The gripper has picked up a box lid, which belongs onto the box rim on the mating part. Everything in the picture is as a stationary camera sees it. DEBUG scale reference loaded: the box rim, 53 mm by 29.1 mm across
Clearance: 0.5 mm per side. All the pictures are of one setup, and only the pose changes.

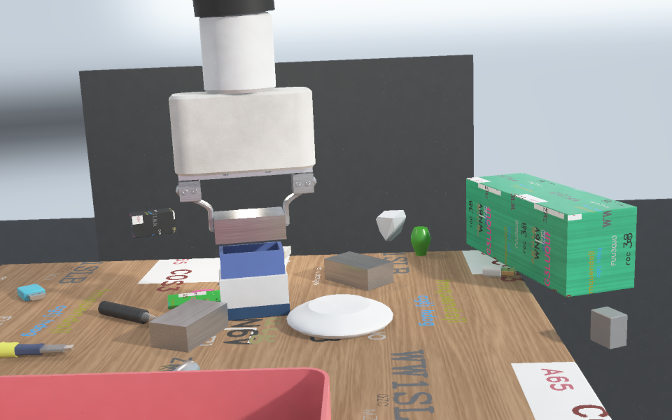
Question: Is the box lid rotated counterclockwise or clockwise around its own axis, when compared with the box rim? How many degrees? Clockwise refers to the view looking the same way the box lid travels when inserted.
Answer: 0 degrees

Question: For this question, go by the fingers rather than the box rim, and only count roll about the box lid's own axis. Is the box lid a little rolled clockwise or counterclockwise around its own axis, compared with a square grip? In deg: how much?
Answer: 0 degrees

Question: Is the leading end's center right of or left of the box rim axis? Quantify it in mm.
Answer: 0 mm
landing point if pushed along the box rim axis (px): (250, 248)
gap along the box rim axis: 10 mm

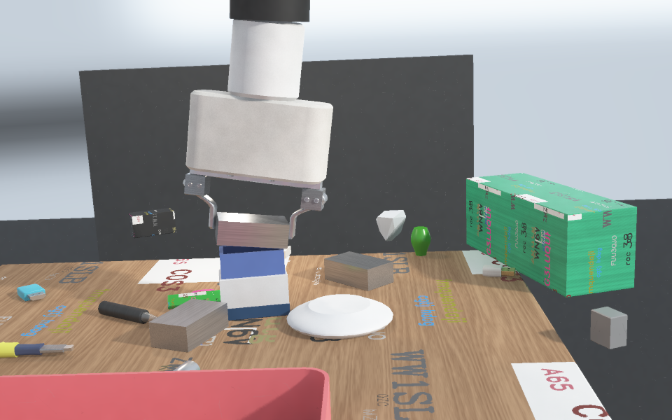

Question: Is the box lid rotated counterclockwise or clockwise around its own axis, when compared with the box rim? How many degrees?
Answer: 2 degrees counterclockwise

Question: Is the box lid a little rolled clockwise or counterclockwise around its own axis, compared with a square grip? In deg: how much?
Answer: 18 degrees counterclockwise

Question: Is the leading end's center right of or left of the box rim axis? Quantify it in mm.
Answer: 0 mm
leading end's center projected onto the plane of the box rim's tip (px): (251, 248)
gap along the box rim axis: 5 mm

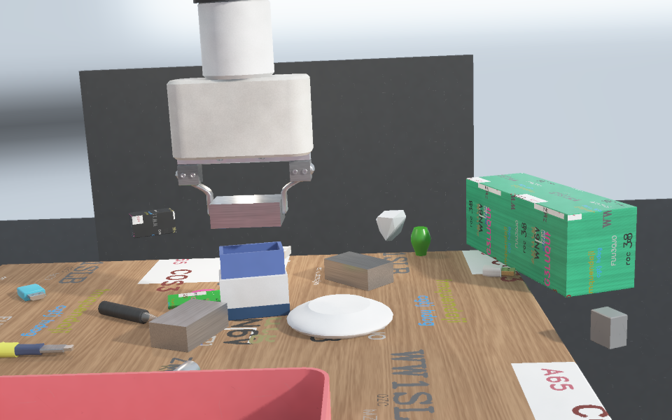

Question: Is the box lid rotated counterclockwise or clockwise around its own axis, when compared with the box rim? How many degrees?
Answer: 11 degrees clockwise

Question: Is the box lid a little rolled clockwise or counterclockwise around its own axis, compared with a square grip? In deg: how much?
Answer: 0 degrees

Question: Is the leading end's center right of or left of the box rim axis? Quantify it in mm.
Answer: 0 mm
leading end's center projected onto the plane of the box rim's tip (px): (250, 246)
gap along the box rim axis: 20 mm

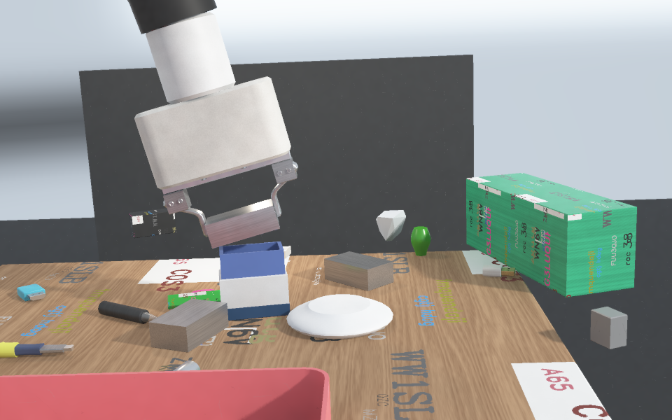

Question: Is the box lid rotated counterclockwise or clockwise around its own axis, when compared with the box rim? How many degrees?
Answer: 3 degrees clockwise

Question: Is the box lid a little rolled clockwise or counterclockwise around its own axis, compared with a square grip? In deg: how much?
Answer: 5 degrees counterclockwise

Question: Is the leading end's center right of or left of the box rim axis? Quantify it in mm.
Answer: 3 mm left
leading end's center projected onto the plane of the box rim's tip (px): (247, 246)
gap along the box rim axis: 10 mm

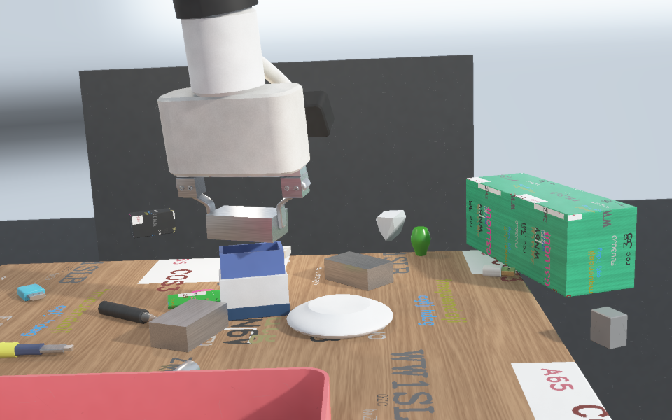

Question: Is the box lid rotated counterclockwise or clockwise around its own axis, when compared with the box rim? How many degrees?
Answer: 27 degrees clockwise

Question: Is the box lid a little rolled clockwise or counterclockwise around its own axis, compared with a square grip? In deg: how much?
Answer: 0 degrees

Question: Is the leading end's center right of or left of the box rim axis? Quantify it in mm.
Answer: 1 mm left
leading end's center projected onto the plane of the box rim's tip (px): (249, 250)
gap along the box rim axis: 13 mm

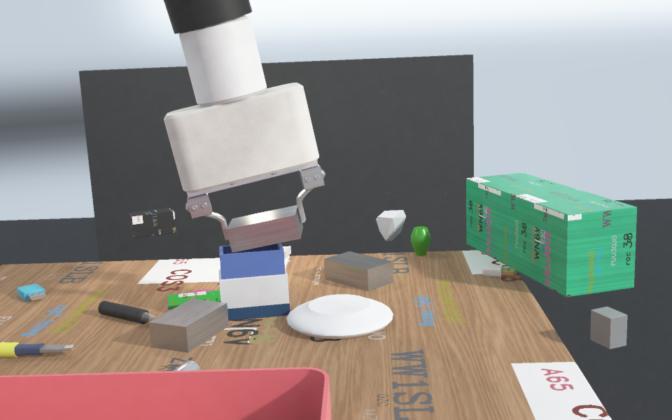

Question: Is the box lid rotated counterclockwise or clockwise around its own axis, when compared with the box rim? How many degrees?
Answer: 10 degrees clockwise

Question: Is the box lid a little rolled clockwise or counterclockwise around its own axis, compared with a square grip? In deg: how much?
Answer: 10 degrees clockwise

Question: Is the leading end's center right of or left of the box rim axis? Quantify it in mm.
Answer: 15 mm right
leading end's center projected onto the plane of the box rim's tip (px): (268, 246)
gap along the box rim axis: 6 mm

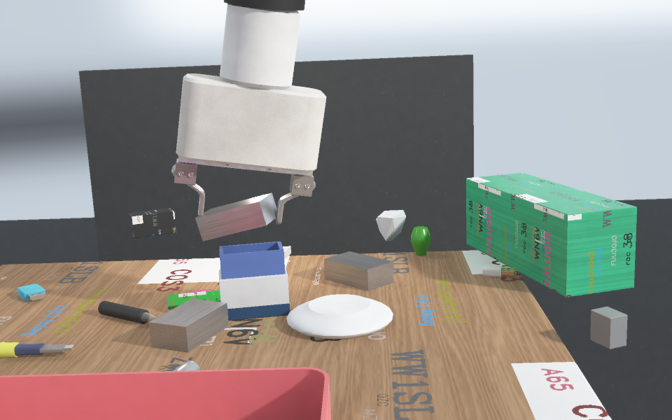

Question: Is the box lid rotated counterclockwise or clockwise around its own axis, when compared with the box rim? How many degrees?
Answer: 22 degrees clockwise

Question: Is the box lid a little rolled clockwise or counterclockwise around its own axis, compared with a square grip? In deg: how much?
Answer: 24 degrees clockwise

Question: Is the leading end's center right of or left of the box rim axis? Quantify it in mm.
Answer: 7 mm left
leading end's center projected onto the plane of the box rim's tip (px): (242, 248)
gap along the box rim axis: 18 mm

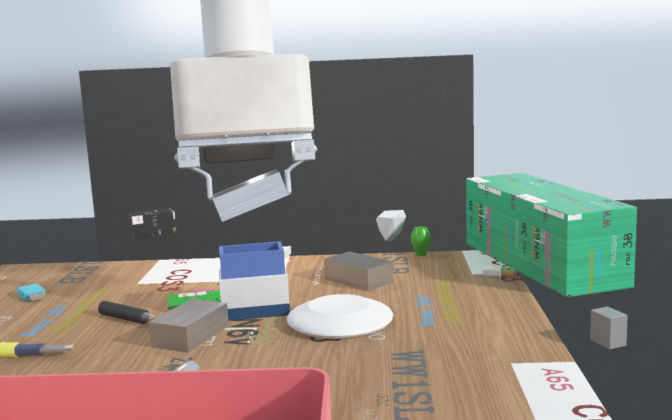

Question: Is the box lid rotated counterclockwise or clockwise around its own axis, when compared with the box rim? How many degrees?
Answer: 1 degree counterclockwise

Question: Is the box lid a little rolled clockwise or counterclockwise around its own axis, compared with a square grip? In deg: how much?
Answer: 1 degree clockwise

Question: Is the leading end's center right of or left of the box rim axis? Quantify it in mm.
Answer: 5 mm right
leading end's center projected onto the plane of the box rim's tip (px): (257, 247)
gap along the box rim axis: 36 mm
